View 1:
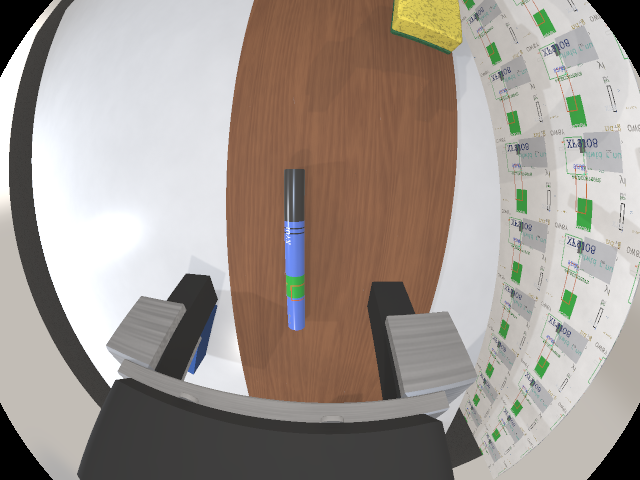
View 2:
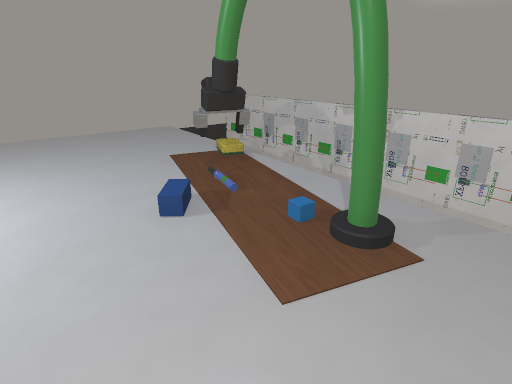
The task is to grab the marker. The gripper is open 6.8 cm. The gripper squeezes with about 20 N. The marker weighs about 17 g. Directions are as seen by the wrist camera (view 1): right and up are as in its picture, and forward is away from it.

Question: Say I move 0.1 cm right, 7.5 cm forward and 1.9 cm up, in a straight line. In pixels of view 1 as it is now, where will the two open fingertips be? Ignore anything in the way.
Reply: (259, 242) and (349, 243)

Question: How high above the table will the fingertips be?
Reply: 2.2 cm

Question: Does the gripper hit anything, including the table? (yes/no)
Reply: no

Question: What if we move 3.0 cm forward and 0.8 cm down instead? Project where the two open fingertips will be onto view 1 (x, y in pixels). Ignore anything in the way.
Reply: (238, 289) and (357, 293)

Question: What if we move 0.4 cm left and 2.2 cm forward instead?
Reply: (226, 278) and (353, 283)
